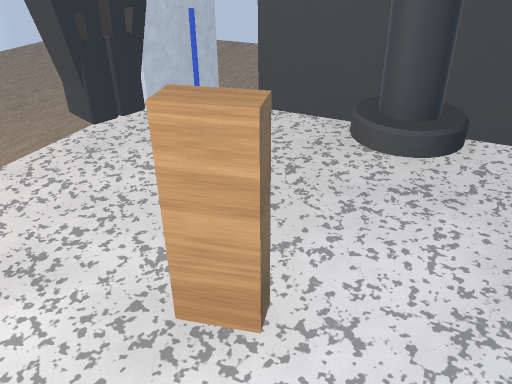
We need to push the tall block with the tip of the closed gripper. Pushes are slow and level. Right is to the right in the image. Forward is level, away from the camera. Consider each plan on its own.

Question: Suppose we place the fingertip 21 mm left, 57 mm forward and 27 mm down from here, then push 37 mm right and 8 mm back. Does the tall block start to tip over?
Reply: Yes.

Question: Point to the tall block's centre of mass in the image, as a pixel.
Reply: (217, 218)

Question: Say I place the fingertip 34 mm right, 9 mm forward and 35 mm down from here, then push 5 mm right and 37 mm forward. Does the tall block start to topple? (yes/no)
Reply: yes

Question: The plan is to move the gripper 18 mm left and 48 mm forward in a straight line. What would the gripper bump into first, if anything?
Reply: Nothing

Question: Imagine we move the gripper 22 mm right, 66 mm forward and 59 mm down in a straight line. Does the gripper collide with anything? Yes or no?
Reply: Yes
